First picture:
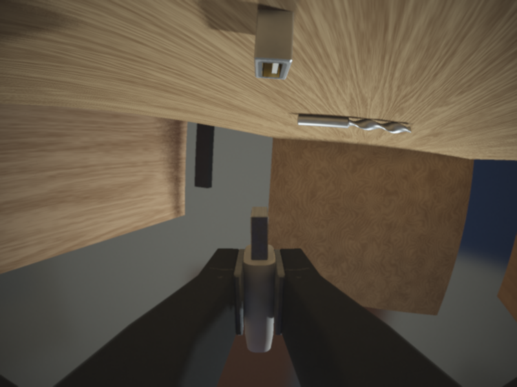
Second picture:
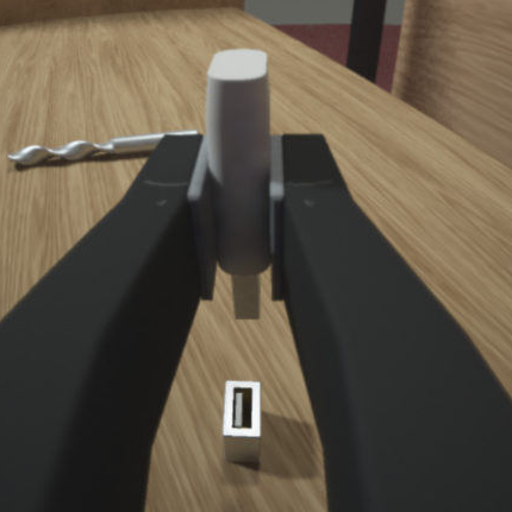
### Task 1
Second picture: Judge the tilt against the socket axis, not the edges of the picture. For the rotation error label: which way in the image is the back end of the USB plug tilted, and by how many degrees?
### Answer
Left, 3°

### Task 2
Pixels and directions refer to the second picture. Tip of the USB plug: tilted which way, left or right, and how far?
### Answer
3° to the right

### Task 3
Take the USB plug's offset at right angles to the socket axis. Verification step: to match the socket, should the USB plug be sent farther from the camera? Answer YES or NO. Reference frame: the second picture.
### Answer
NO

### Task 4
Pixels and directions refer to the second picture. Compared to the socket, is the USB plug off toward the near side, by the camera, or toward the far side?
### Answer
Toward the far side, 1.1 mm.

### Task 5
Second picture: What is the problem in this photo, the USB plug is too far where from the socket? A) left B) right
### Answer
B
